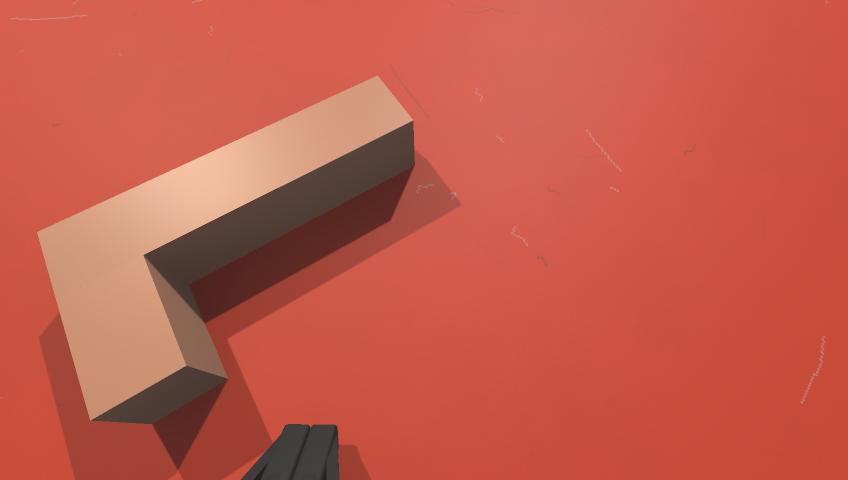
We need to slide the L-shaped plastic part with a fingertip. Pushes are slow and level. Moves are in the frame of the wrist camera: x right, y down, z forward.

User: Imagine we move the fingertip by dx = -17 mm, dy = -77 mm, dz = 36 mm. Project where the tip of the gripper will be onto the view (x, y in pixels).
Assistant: [288, 157]

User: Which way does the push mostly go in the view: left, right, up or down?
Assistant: up

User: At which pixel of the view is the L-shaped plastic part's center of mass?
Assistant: [230, 225]

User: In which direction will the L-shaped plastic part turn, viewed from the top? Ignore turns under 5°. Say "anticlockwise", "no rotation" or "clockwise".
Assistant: anticlockwise
